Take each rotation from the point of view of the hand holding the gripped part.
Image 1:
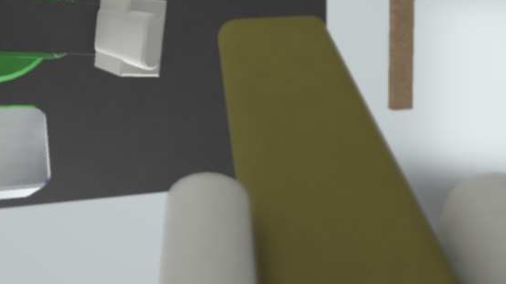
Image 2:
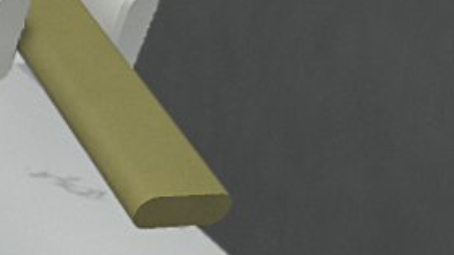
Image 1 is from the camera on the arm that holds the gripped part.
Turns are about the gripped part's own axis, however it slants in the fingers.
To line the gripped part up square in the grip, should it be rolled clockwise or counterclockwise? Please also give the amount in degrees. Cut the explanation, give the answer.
clockwise, 2 degrees
